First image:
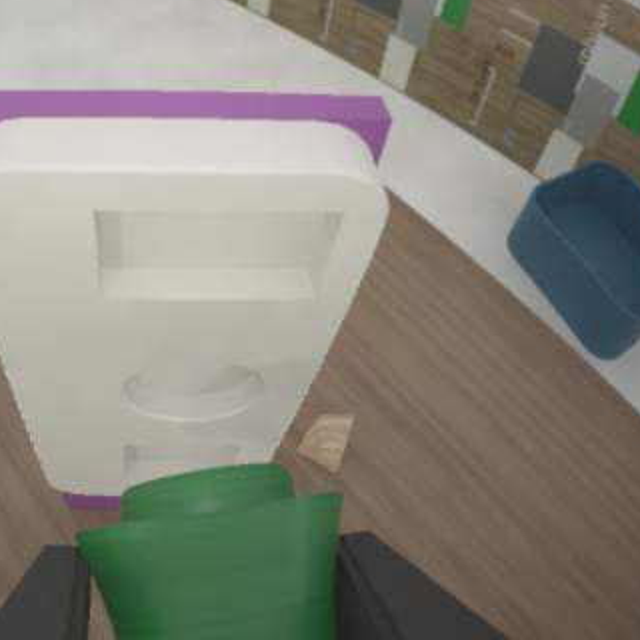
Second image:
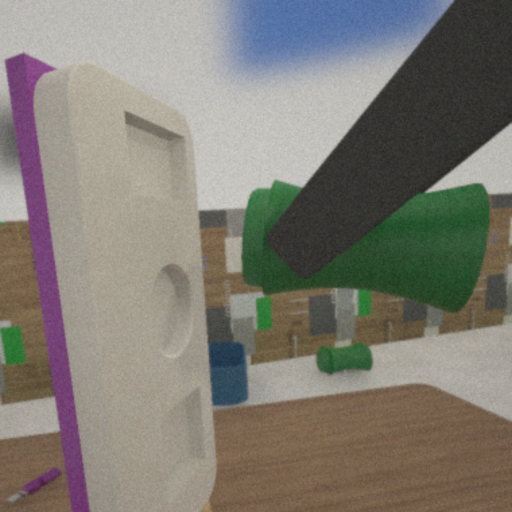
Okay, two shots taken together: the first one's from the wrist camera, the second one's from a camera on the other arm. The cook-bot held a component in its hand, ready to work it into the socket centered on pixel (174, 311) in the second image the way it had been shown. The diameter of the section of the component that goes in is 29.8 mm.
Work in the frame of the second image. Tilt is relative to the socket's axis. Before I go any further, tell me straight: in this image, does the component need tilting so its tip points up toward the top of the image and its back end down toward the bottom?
No
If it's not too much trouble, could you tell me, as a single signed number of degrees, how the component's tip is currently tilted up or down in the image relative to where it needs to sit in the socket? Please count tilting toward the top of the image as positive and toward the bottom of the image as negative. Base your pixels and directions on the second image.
+7°
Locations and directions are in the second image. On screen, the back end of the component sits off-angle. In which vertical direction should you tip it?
Up
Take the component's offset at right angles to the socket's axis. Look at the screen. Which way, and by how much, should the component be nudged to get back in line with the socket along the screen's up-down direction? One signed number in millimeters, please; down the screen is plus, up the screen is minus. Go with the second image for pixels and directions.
+23.0 mm
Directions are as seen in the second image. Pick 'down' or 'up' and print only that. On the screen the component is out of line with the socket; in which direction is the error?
up
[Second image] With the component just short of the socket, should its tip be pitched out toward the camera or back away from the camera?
Back away from the camera
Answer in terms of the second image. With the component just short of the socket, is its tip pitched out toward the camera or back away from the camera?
Out toward the camera
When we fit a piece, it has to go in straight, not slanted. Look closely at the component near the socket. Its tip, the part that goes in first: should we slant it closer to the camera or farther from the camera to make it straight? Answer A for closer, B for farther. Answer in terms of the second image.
B
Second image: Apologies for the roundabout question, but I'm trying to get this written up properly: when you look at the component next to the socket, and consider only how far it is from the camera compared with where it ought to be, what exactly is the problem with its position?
It's too close to the camera
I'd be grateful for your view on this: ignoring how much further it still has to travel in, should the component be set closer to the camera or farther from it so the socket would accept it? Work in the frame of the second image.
farther
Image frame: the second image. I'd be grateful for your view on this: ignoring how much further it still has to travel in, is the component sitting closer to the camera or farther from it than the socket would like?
closer
